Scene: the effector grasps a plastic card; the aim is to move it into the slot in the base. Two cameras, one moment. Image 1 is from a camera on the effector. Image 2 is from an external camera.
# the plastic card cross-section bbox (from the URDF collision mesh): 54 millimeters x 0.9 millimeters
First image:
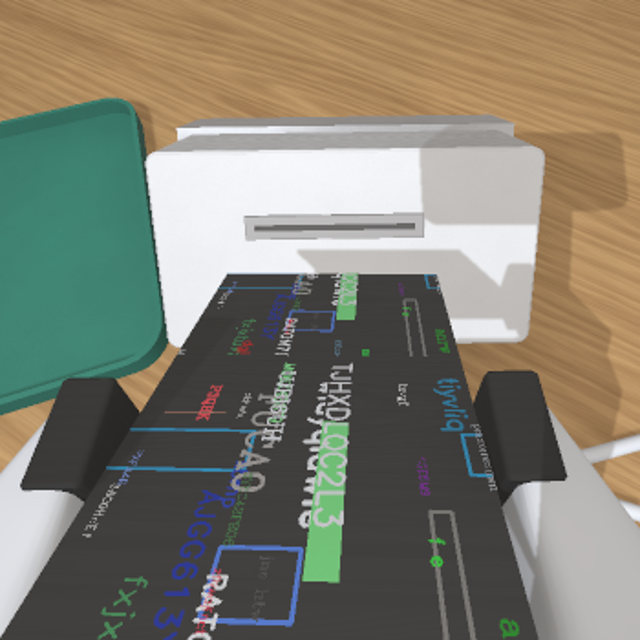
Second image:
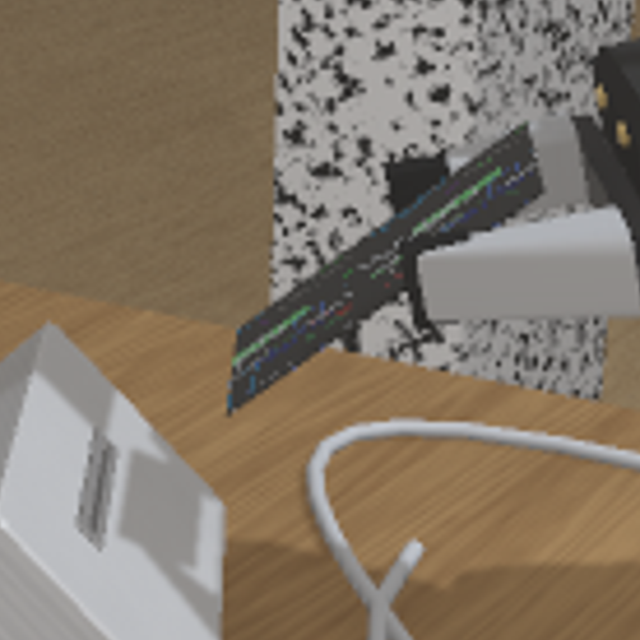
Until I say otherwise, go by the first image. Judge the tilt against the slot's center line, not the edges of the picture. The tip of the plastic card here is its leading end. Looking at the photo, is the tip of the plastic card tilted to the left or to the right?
To the right.

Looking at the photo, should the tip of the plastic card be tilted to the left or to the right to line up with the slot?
To the left.

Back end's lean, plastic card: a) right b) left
b

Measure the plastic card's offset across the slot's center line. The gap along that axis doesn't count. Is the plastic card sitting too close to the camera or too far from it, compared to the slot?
Too close

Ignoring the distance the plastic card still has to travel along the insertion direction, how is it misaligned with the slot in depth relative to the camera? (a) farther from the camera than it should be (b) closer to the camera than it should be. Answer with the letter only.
b

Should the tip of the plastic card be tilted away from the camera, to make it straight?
Yes
